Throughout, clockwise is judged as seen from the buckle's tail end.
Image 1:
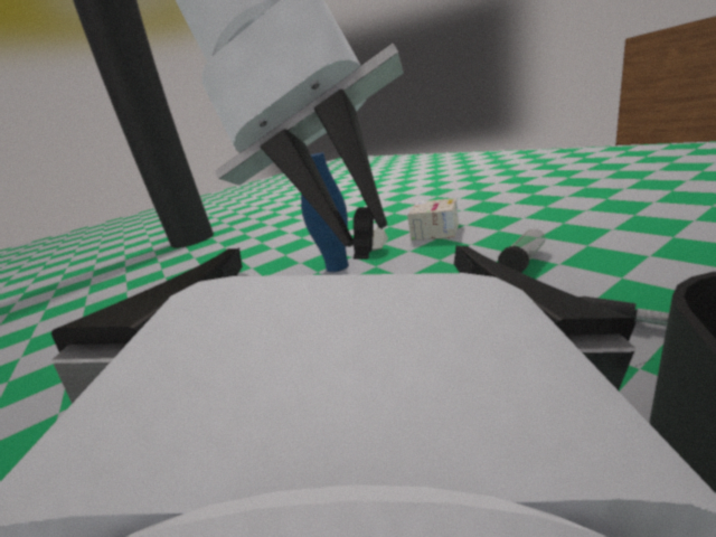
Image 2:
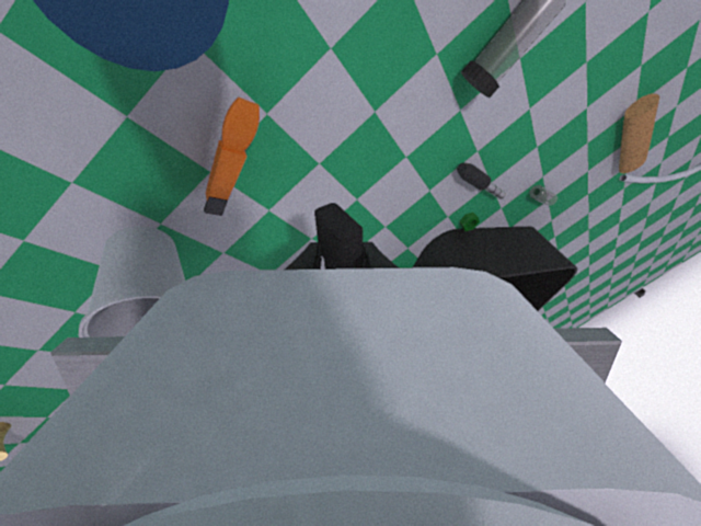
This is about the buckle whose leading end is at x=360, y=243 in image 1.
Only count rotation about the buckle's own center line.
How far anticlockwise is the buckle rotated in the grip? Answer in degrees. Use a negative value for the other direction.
+31
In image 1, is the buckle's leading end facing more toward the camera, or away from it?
Toward
